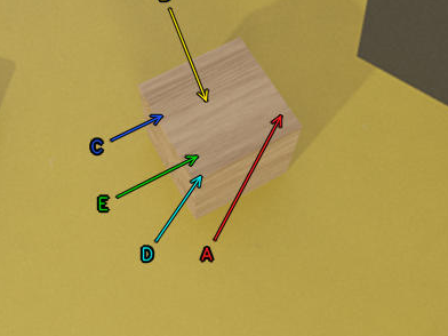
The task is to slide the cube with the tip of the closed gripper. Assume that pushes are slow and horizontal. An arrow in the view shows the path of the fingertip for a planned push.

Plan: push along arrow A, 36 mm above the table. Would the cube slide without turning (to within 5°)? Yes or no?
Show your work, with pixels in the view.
The push goes from (214, 239) to (280, 116).
In the view, it goes mostly up.
The center of mass is at (217, 131). Projected to the push's height, it's at (217, 120).
The push's line passes right of the center of mass.
Pushing up, right of the center of mass, turns it counterclockwise.
Answer: No
